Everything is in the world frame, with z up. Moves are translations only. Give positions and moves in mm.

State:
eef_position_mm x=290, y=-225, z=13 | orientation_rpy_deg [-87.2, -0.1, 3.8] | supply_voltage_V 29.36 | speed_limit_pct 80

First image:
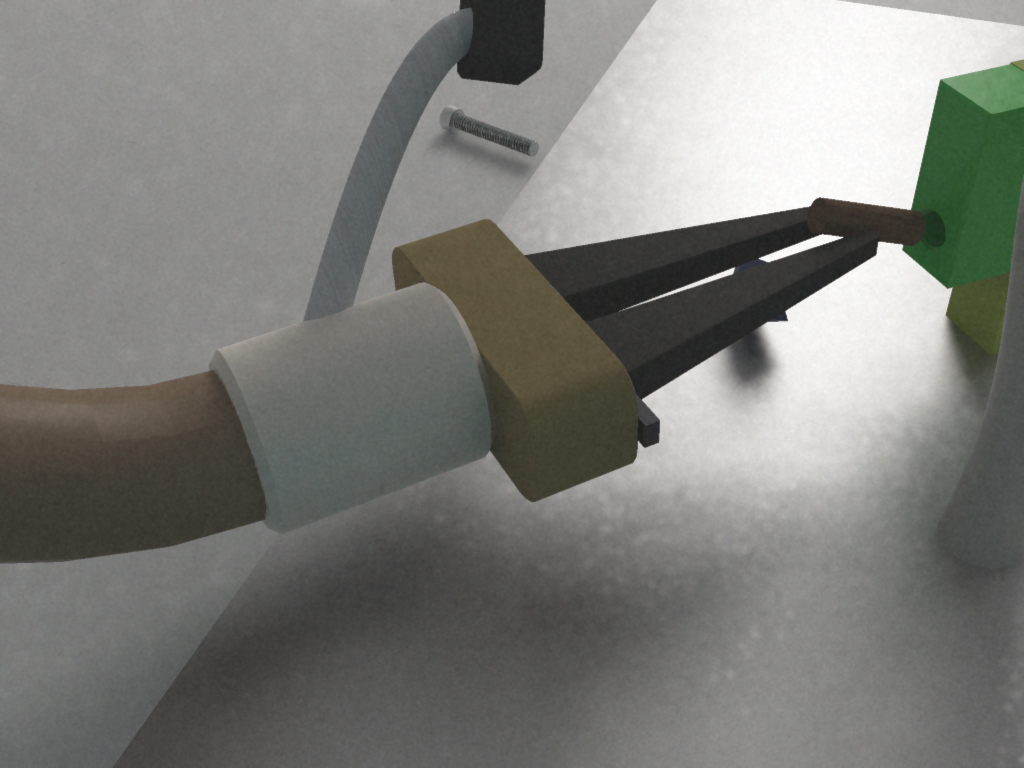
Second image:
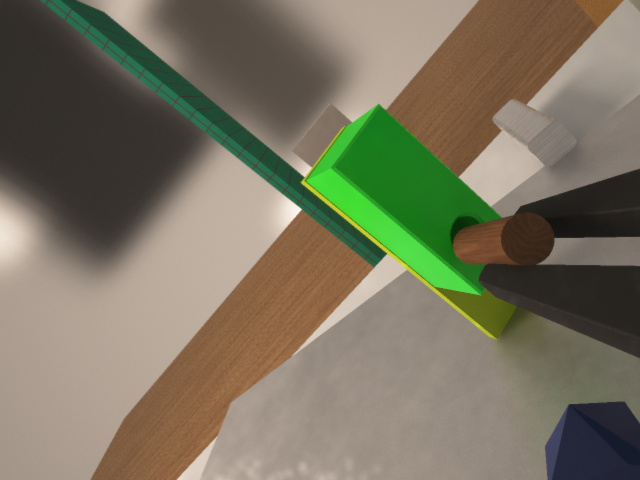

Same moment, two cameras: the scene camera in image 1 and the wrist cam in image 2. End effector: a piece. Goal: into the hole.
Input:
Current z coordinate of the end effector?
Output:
13
